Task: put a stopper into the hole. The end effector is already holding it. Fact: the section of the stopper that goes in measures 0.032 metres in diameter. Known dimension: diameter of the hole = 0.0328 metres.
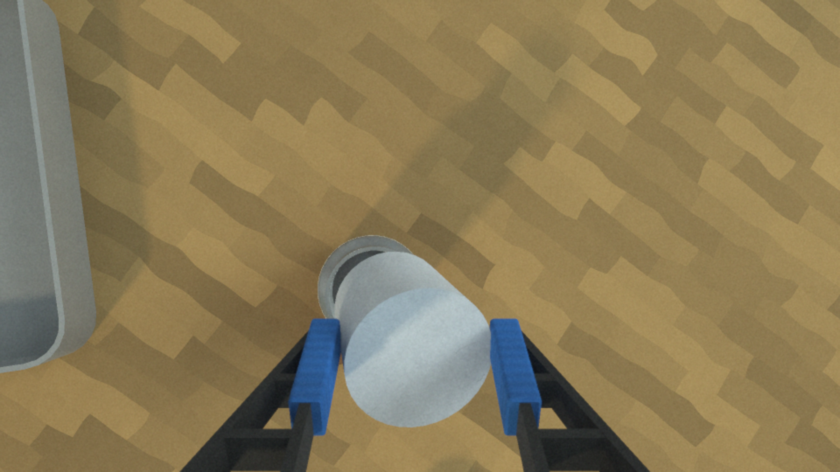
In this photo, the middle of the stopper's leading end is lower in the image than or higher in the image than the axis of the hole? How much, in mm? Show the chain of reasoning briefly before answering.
Leading end at [390, 304], hole at [375, 296]
Gap along the axis ≈ 49.8 mm
Pushed straight in, it lands at [382, 291]
Its miss has a component of 4.8 px toward the top of the picture
Scale that way ≈ 2.82 px/mm
Offset = 4.8 / 2.82 = 1.7 mm
Final answer: 1.7 mm higher
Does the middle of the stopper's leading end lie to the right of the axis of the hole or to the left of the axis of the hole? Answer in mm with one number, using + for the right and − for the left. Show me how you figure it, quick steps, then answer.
Leading end at [390, 304], hole at [375, 296]
Gap along the axis ≈ 49.8 mm
Pushed straight in, it lands at [382, 291]
Its miss has a component of 6.8 px to the right
Scale that way ≈ 2.82 px/mm
Offset = 6.8 / 2.82 = 2.4 mm
Final answer: 2.4
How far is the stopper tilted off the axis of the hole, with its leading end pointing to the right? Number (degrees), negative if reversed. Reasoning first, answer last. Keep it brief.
Leading end at [390, 304]
30 mm back along its center line: [419, 357]
If it were straight, that would be at [399, 317]
The difference has a component of 21.0 px to the right
At about 4.53 px/mm, that's 21.0 / 4.53 = 4.6 mm
Its back end leans asin(4.6 / 30) = 9° that way, so its leading end points to the left
Final answer: -9
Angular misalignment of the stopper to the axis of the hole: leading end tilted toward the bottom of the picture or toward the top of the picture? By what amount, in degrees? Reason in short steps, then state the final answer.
Leading end at [390, 304]
30 mm back along its center line: [419, 357]
If it were straight, that would be at [399, 317]
The difference has a component of 41.4 px toward the bottom of the picture
At about 4.56 px/mm, that's 41.4 / 4.56 = 9.1 mm
Its back end leans asin(9.1 / 30) = 18° that way, so its leading end points toward the top of the picture
Final answer: 18 degrees up
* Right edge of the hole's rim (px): [421, 296]
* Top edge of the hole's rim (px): [375, 250]
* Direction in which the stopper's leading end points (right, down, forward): [-0.25, -0.28, 0.93]
